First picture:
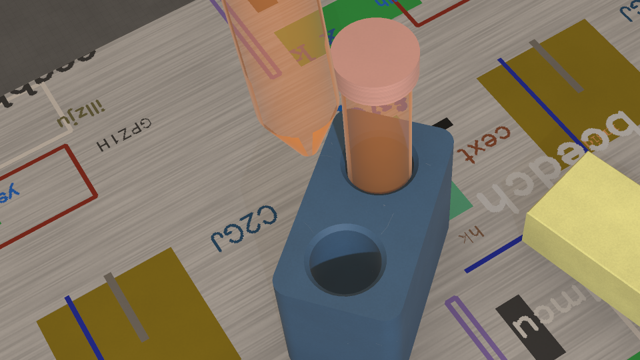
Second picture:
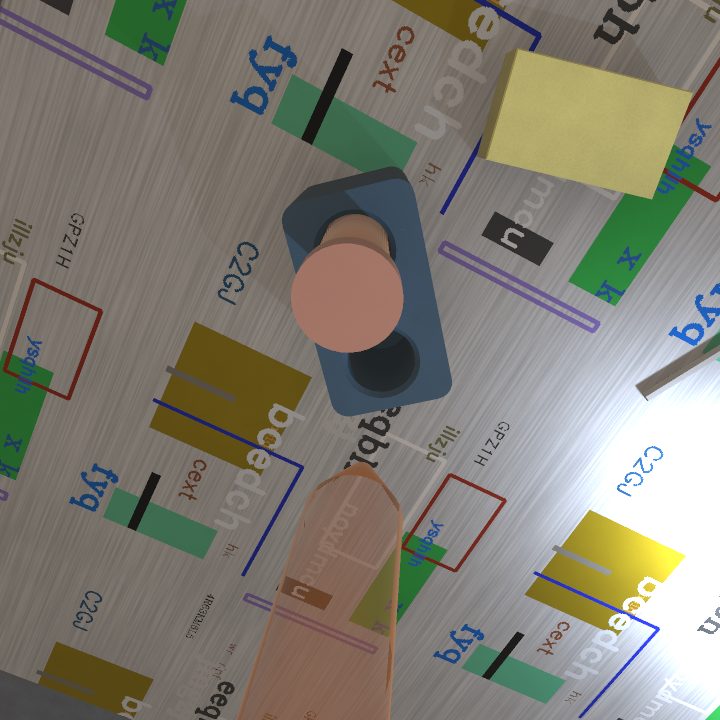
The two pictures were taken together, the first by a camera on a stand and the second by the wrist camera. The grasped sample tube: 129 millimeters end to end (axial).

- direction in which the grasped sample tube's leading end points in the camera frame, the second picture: [0.11, -0.36, 0.92]
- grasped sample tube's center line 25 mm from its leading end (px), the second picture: [352, 519]

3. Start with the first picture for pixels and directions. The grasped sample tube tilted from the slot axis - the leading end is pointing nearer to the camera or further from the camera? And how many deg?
2° nearer
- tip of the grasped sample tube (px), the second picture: [361, 471]
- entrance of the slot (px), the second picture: [381, 362]

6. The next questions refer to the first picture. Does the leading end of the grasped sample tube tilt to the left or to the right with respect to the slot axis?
right

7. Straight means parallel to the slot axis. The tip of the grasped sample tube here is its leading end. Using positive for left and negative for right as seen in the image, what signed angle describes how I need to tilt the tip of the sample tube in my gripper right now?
4°
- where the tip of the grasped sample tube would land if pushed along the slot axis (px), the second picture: [365, 374]
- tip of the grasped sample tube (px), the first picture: [308, 148]
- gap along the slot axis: 0.0793 m
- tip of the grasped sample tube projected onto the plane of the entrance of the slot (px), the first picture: [323, 262]
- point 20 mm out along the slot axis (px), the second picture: [381, 380]
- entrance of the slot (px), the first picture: [345, 259]
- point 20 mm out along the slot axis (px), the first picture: [342, 233]

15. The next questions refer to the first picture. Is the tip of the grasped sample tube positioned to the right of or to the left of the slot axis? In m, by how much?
0.0085 m left

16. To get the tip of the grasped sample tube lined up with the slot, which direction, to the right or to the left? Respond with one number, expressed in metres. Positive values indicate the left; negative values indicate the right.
-0.0085
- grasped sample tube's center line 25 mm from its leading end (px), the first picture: [296, 101]

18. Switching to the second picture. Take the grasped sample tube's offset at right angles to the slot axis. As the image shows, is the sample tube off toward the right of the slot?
No
